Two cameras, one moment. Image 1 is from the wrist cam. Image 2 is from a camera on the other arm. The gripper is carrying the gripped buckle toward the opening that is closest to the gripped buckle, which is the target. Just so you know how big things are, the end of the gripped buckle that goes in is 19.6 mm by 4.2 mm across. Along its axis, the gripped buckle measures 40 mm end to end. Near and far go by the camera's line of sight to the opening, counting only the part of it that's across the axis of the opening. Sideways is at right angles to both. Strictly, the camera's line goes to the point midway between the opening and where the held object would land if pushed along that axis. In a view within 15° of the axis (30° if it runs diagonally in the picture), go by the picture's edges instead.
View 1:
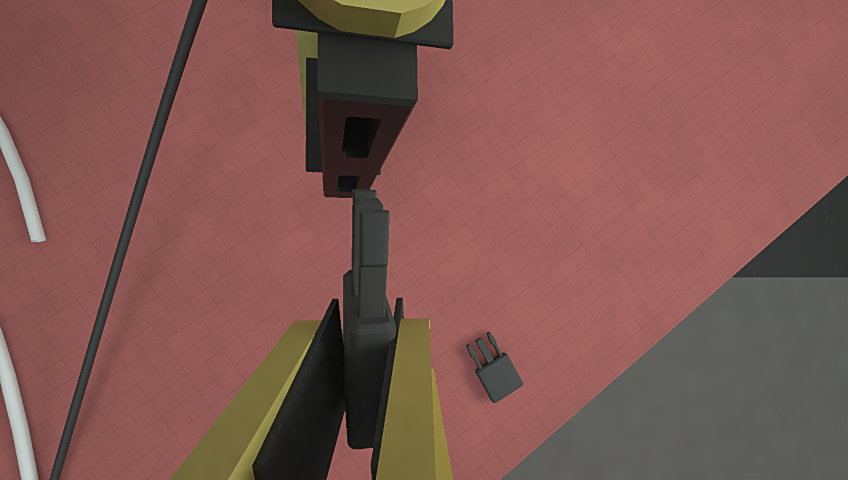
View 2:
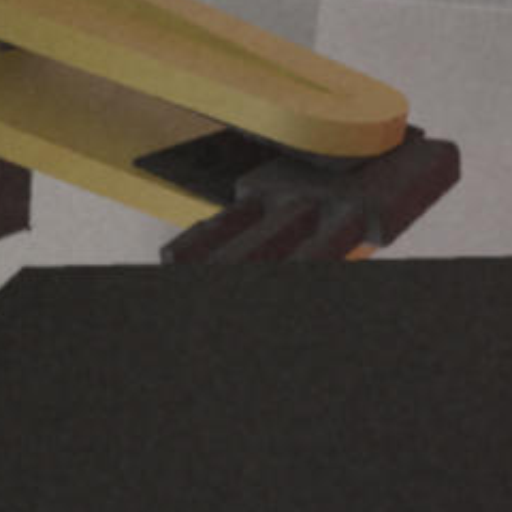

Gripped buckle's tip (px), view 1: (368, 199)
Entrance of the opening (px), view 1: (358, 140)
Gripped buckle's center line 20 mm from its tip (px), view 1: (365, 310)
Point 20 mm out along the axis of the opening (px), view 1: (359, 262)
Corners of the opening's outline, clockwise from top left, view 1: (345, 116), (381, 118), (367, 158), (341, 157)
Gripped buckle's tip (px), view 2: (222, 276)
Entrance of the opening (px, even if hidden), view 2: (197, 312)
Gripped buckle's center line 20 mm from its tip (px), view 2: (322, 204)
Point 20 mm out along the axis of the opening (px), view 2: (252, 222)
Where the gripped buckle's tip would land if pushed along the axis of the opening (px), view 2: (192, 326)
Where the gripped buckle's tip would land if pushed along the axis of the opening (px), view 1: (368, 140)
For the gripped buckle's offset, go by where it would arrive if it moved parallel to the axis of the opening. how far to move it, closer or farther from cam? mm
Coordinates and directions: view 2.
closer, 1.7 mm
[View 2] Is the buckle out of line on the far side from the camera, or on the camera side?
On the far side from the camera, 1.7 mm.
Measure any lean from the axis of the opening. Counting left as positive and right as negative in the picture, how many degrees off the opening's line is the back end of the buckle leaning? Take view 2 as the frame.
-18°
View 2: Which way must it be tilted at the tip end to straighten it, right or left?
right
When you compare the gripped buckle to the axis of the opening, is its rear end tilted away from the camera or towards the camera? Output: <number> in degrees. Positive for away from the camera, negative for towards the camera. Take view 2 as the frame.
-12
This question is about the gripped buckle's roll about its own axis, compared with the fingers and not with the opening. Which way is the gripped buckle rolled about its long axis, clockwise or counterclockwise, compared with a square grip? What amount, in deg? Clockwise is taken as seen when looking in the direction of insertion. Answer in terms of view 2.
14° clockwise
